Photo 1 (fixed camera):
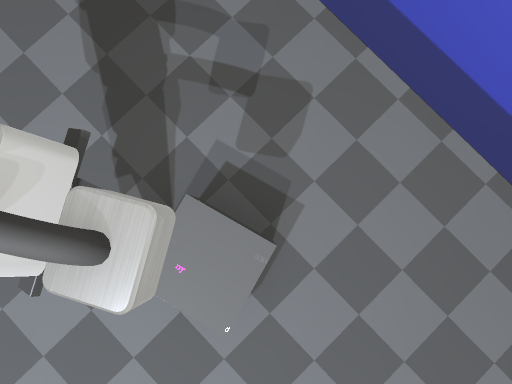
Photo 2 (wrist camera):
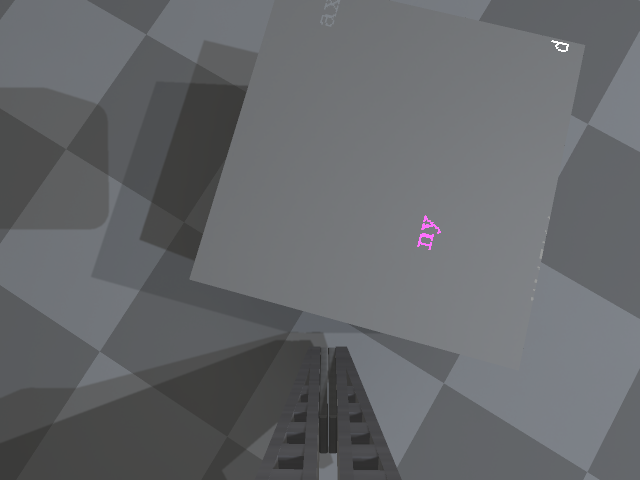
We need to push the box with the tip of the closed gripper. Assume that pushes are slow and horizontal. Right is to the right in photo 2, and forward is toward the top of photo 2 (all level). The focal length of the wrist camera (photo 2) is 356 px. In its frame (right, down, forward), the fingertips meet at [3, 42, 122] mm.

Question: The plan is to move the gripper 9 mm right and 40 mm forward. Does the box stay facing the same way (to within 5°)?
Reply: Yes
